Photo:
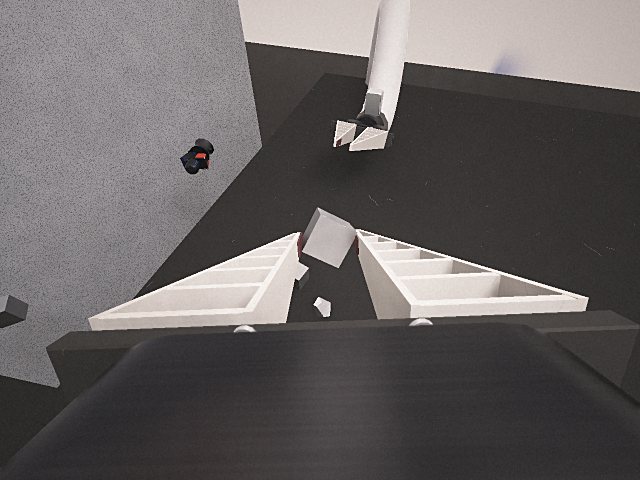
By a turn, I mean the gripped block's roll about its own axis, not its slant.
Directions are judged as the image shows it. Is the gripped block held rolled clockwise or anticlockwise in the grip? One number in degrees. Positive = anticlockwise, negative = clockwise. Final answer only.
-30

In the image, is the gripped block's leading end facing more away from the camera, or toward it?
away

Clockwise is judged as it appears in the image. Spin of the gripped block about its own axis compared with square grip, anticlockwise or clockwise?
clockwise

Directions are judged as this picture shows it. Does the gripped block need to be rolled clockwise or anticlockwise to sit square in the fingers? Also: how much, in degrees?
anticlockwise, 30°

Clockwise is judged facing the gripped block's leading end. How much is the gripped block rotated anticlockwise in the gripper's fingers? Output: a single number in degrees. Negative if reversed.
+30
